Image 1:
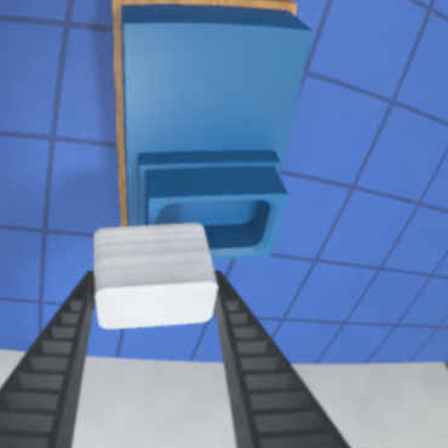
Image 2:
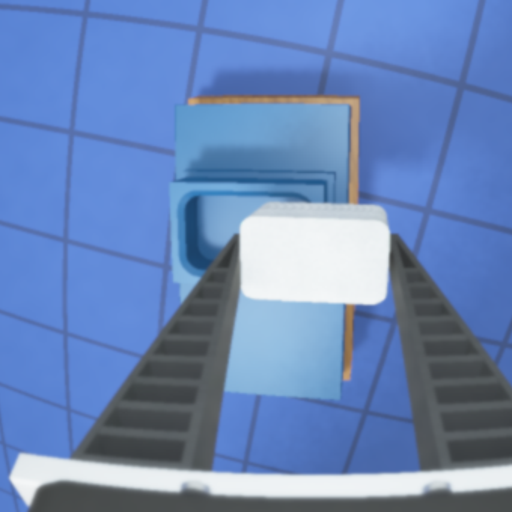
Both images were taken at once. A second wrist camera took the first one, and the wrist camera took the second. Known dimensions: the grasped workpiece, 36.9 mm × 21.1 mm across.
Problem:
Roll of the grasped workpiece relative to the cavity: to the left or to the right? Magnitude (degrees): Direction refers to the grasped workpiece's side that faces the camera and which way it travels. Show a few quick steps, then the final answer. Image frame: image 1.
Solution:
Across its leading end, its midline runs from x=95, y=250 to x=201, y=243
Matched to the cavity, that would run from x=95, y=250 to x=201, y=243
So it's rolled about 0°
=> 0°

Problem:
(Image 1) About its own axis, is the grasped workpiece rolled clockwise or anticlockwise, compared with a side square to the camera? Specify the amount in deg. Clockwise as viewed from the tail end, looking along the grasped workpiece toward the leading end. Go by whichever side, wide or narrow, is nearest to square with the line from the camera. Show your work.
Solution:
Across its leading end, its midline runs from x=95, y=250 to x=201, y=243
Square to the camera, that would run from x=96, y=253 to x=201, y=240
So it's rolled about 5° clockwise
=> clockwise, 5°

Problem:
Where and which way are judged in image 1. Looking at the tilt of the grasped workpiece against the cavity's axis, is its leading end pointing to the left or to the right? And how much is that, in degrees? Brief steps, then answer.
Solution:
Leading end at x=149, y=246
20 mm back along its center line: x=154, y=292
If it were straight, that would be at x=154, y=292
The difference has a component of 0.0 px to the left
At about 3.15 px/mm, that's 0.0 / 3.15 = 0.0 mm
Its tail end leans asin(0.0 / 20) = 0° that way
=> 0°

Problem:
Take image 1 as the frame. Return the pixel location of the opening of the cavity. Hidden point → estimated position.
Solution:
x=215, y=230

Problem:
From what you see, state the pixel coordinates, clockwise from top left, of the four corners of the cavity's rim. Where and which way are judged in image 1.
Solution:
x=161, y=207, x=274, y=203, x=261, y=250, x=159, y=255

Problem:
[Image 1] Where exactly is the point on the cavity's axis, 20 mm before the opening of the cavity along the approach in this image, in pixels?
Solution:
x=226, y=272

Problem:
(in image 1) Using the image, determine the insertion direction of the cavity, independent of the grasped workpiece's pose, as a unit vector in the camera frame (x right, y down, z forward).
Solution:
[-0.10, -0.77, 0.63]

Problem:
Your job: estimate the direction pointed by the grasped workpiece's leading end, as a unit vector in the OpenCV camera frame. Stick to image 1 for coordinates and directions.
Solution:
[-0.10, -0.77, 0.63]

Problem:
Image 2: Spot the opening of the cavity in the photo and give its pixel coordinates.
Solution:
x=244, y=236

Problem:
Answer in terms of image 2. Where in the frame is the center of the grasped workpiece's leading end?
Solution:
x=322, y=239

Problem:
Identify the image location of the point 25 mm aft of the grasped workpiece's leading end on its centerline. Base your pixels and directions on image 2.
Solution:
x=313, y=260

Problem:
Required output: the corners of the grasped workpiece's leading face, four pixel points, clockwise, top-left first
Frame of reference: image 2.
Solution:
x=259, y=201, x=387, y=205, x=384, y=276, x=260, y=271

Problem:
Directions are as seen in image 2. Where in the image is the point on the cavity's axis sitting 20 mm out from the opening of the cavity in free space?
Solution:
x=228, y=251

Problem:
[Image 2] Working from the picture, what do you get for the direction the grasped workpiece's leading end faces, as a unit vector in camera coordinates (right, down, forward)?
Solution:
[0.10, -0.21, 0.97]

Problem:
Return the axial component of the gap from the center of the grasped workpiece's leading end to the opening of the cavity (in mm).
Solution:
5.4 mm

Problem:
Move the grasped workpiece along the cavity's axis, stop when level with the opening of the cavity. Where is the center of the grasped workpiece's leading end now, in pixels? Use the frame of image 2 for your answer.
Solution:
x=323, y=235

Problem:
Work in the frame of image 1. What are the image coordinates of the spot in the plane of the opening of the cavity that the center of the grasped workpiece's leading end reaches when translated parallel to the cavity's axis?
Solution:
x=147, y=235
